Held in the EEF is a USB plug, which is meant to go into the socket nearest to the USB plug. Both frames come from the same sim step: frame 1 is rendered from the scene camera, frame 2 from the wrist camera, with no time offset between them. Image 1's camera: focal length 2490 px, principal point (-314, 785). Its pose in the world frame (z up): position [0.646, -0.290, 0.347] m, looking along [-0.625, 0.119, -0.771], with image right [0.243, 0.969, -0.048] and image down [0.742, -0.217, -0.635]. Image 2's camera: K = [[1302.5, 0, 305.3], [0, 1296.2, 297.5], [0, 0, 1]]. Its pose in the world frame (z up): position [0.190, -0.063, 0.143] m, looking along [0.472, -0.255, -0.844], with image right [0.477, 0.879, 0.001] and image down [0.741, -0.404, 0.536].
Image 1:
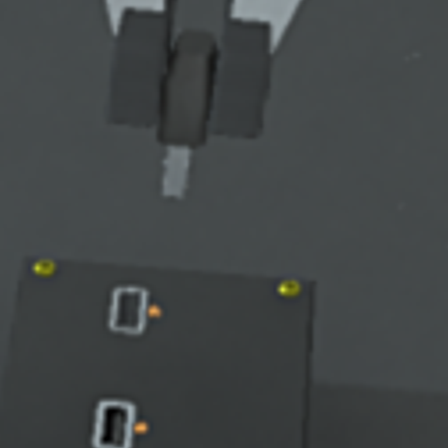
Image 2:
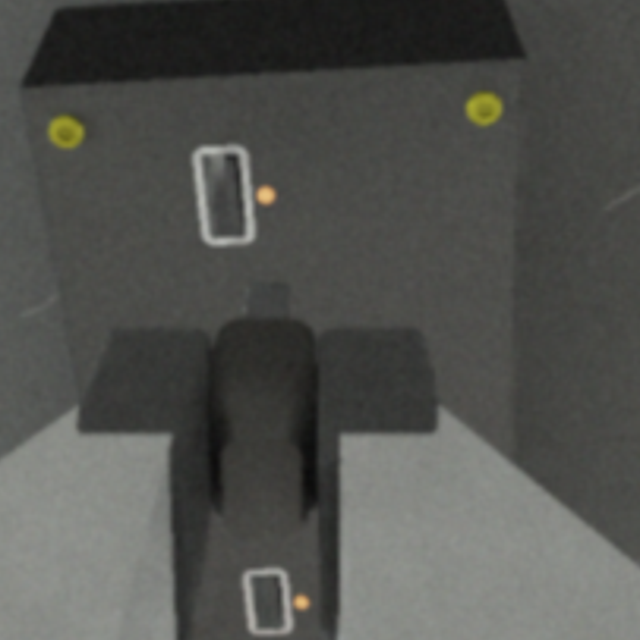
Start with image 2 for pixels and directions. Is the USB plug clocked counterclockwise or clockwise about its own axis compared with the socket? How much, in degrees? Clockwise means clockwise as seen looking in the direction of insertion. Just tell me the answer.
3° clockwise
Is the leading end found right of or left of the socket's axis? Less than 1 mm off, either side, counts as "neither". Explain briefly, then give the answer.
Leading end at (268, 331), socket at (224, 196)
Gap along the axis ≈ 33.7 mm
Pushed straight in, it lands at (274, 188)
Its miss has a component of 49.1 px right
Scale that way ≈ 7.64 px/mm
Offset = 49.1 / 7.64 = 6.4 mm
Answer: Right
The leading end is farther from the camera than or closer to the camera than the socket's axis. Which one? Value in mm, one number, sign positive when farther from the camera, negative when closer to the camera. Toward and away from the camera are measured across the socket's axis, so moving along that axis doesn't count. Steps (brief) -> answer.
Image 2: leading end at (268, 331), socket at (224, 196)
Image 1: leading end at (175, 182), socket at (128, 309)
Let g be the gap along the axis, d the offset away from image 2's camera, and s the offset to the right in image 2
s ≈ 6.4 mm
In image 2 it looks 14.1 mm out along the axis: 0.47 g + 0.88 d - 0.03 s = 14.1
In image 1 it looks 26.4 mm out along the axis: 0.77 g - 0.63 d - 0.1 s = 26.4
Solving: g = 33.7 mm, d = -1.7 mm
Answer: -1.7
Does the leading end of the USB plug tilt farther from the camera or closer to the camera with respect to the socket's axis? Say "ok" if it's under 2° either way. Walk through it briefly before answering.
Leading end at (268, 331)
30 mm back along its center line: (262, 483)
If it were straight, that would be at (261, 516)
The difference has a component of 31.7 px closer to the camera
At about 8.51 px/mm, that's 31.7 / 8.51 = 3.7 mm
Its tail end leans asin(3.7 / 30) = 7° that way, so its leading end points farther from the camera
Answer: Farther
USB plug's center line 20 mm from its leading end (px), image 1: (188, 93)
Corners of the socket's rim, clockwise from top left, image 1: (118, 290), (143, 292), (138, 330), (113, 328)
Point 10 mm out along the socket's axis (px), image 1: (132, 273)
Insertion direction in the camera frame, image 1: [0.05, 0.63, 0.77]
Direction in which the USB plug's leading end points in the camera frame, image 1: [0.01, 0.72, 0.69]
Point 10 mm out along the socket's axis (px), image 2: (220, 233)
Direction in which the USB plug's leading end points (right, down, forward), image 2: [-0.01, -0.43, 0.90]
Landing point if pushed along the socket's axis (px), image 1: (159, 310)
